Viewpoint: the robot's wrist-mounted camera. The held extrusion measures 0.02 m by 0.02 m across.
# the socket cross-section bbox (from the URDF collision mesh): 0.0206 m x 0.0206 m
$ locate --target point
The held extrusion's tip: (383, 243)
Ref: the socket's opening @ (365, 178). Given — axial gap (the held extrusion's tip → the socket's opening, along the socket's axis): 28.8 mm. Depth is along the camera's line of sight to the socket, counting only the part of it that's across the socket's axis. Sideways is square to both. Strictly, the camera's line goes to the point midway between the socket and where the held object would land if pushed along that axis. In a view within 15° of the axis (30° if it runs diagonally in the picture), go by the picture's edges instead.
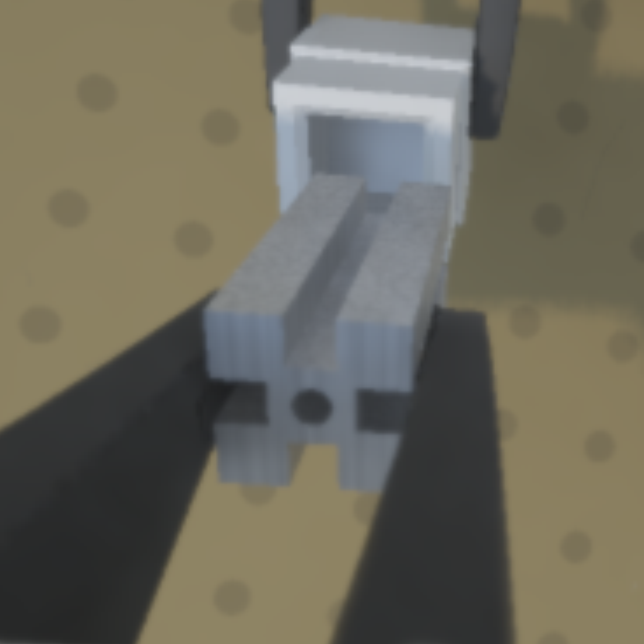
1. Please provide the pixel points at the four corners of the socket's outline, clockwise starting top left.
(304, 116), (423, 127), (421, 235), (309, 226)

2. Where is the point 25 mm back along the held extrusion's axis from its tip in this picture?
(355, 306)

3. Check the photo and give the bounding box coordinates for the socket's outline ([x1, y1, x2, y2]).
[304, 116, 423, 235]

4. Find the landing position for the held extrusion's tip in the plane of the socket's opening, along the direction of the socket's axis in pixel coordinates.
(404, 178)

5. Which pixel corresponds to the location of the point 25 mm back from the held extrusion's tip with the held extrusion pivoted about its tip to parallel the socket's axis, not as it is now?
(357, 321)

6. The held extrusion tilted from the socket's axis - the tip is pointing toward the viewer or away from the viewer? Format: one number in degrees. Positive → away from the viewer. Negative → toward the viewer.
4
